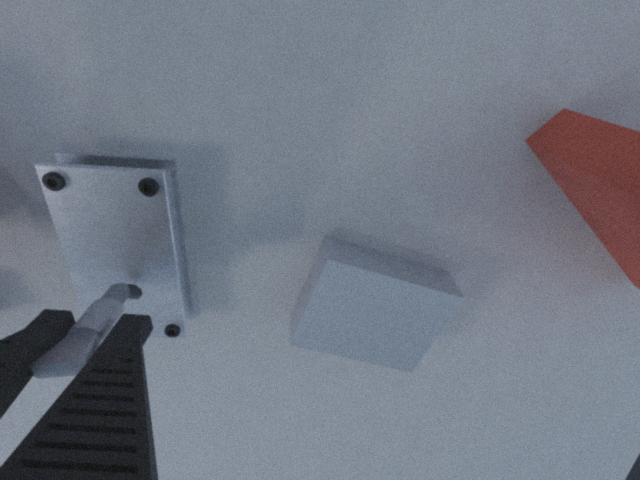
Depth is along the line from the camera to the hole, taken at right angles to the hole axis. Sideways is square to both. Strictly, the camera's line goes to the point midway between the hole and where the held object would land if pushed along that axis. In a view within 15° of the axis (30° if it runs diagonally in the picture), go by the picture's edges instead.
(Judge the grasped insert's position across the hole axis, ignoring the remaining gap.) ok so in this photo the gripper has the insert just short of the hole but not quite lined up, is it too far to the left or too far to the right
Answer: too far to the left

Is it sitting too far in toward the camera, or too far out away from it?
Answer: Too far in toward the camera

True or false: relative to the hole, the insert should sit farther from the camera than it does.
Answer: True

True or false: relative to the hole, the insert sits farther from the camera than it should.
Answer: False

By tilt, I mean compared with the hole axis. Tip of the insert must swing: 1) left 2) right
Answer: 1

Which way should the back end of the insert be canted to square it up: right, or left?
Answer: It should be canted right.

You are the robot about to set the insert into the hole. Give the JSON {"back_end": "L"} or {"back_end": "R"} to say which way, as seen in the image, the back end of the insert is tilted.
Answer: {"back_end": "L"}
